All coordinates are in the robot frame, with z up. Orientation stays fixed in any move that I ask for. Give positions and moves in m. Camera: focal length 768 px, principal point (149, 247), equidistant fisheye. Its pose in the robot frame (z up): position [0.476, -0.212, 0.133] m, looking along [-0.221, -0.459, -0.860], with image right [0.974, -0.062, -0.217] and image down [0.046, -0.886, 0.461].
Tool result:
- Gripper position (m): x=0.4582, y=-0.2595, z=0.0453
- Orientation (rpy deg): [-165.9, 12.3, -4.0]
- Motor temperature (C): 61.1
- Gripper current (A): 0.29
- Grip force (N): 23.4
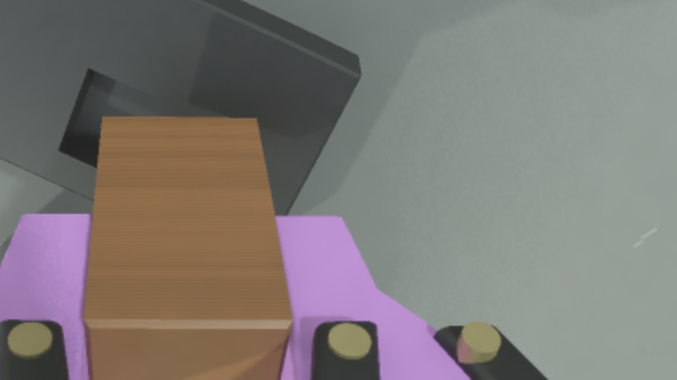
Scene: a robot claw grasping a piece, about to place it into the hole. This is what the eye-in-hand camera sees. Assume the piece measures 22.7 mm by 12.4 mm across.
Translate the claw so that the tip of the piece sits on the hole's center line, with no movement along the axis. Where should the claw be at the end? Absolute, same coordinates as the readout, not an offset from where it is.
x=0.4504, y=-0.2621, z=0.0453
